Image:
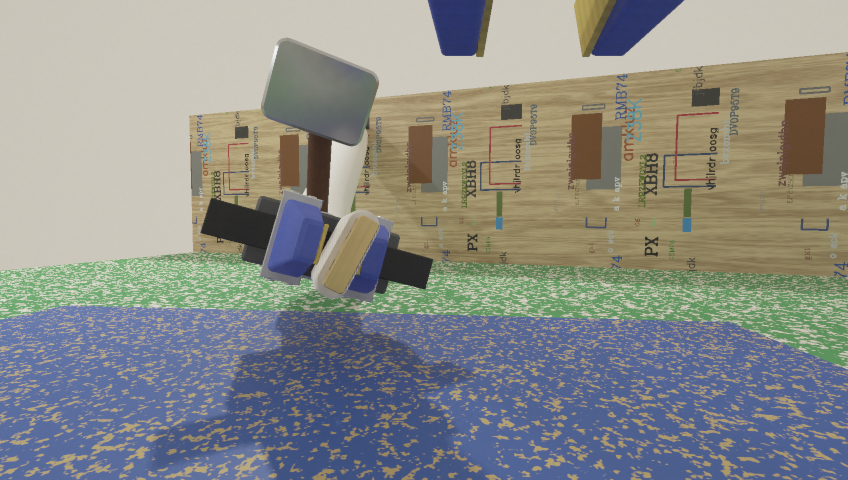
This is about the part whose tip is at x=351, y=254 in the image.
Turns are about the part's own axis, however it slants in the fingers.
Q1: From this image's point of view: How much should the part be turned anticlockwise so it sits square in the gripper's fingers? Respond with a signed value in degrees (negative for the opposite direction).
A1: 13

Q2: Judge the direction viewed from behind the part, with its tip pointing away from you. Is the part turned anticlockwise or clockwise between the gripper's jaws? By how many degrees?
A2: Anticlockwise, 13°

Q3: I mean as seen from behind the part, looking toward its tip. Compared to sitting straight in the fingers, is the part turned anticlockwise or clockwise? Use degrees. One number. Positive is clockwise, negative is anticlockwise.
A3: -13
